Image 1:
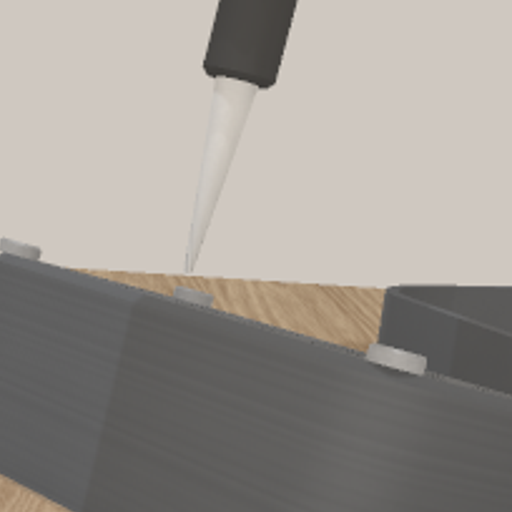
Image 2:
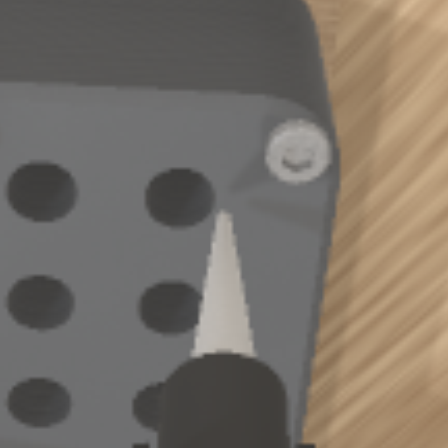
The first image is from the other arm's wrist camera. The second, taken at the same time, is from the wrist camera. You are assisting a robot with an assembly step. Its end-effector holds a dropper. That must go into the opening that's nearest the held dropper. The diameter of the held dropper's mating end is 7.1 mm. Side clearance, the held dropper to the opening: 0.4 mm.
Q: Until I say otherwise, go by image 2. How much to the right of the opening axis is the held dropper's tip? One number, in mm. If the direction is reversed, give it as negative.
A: 4.7
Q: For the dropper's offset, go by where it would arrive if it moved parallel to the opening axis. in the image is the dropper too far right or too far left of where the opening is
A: too far right
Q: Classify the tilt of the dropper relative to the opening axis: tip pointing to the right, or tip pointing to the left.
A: Right
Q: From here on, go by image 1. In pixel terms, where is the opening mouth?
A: (160, 294)
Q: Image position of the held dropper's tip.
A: (187, 272)
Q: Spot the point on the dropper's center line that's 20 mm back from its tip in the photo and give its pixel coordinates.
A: (219, 149)
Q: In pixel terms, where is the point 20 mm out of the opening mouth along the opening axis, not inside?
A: (196, 171)
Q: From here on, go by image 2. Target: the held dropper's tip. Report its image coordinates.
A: (223, 217)
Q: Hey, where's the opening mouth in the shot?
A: (179, 198)
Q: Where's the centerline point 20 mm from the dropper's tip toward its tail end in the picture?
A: (223, 328)
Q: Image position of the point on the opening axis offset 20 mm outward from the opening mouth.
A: (184, 304)
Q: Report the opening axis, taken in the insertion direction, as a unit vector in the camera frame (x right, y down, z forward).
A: [-0.04, -0.65, 0.76]
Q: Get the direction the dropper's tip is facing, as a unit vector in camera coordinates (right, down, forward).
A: [0.00, -0.66, 0.75]
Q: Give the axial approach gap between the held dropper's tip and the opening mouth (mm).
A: 4.5
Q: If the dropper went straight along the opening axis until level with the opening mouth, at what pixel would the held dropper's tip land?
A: (221, 195)
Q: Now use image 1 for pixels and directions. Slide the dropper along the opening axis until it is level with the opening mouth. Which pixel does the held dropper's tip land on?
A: (179, 299)
